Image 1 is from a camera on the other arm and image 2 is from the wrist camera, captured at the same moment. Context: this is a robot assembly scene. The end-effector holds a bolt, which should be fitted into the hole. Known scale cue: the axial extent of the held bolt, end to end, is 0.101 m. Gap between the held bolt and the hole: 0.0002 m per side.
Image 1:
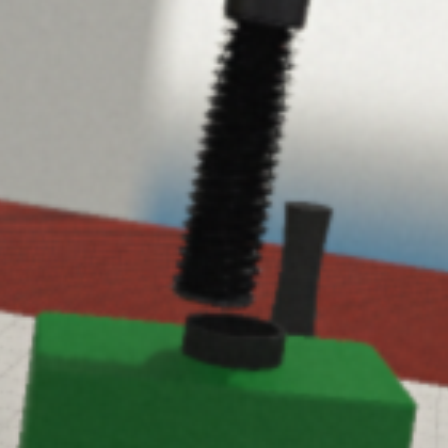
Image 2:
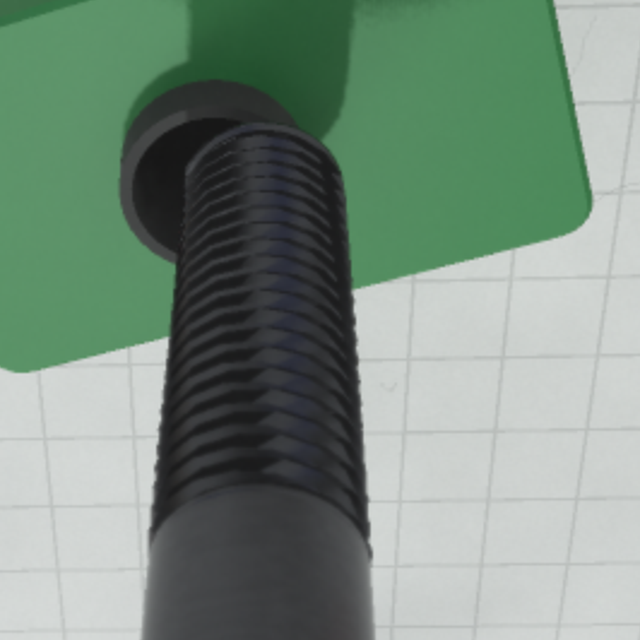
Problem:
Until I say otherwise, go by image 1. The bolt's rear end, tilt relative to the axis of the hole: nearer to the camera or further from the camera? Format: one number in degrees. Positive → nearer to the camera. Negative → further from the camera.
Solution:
-1
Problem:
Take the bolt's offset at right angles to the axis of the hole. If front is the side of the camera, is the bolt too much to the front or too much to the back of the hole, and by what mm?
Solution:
Too much to the front, 2.3 mm.
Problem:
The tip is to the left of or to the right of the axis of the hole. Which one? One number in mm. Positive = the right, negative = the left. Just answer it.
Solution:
-5.1
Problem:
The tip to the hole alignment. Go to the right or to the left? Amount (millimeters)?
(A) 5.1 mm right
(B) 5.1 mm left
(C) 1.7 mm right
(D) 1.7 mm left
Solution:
A
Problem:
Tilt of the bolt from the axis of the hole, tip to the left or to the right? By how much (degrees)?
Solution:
3° left
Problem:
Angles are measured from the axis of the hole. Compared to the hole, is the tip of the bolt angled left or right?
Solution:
Left.
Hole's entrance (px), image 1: (236, 325)
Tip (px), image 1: (212, 297)
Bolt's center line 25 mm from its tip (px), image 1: (236, 164)
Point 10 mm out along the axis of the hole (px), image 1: (243, 272)
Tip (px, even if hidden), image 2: (263, 190)
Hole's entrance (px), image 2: (214, 191)
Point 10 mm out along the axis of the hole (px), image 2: (215, 243)
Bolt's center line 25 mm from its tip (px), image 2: (261, 342)
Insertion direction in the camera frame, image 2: [0.03, -0.56, 0.83]
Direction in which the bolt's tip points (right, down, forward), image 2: [0.07, -0.58, 0.81]
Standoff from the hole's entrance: 5.0 mm
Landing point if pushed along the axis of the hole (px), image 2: (262, 164)
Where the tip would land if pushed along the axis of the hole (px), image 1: (208, 324)
